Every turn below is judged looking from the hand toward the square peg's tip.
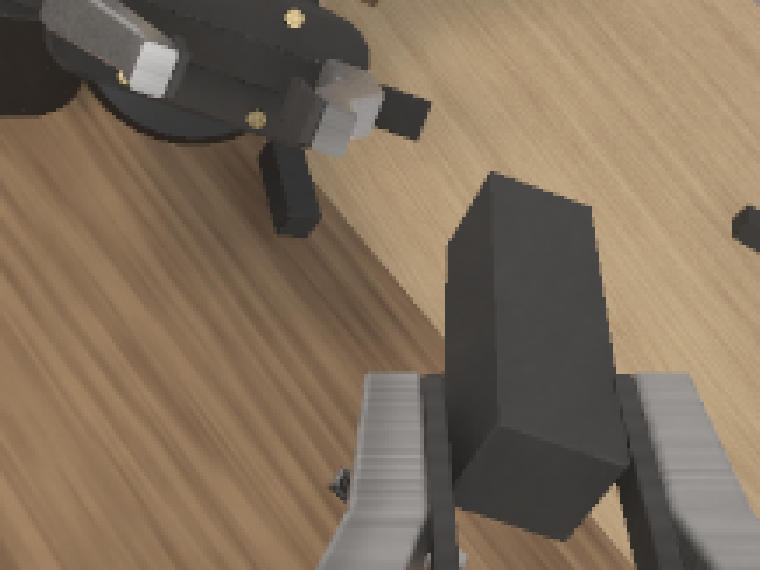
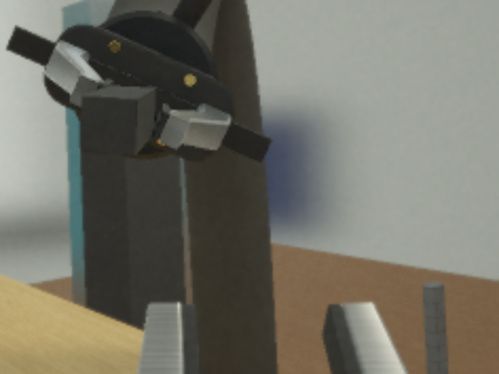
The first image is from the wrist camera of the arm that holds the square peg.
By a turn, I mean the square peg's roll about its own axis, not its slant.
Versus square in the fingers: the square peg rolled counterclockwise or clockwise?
clockwise
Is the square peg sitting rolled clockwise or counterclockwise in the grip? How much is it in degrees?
21° clockwise
